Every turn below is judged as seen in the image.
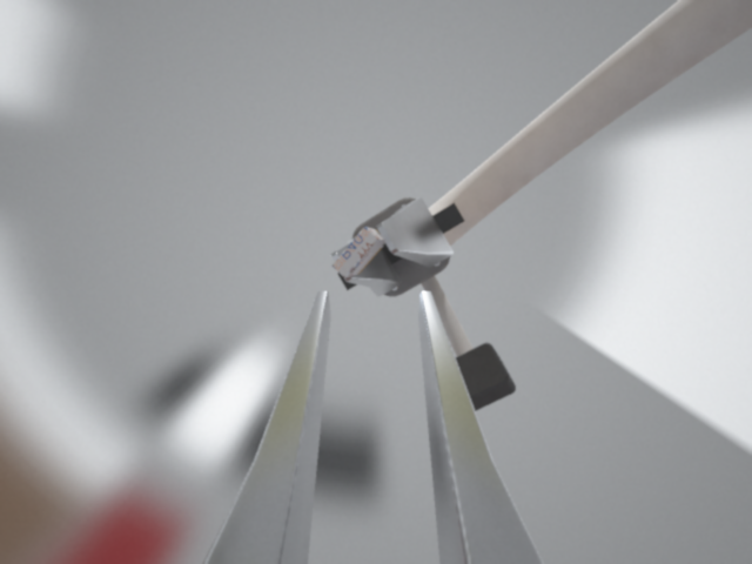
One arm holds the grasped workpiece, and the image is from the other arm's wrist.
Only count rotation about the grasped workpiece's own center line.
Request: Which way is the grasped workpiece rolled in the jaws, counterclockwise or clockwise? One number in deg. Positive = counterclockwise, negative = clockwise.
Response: 18
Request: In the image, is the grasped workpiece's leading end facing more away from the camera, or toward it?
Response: toward
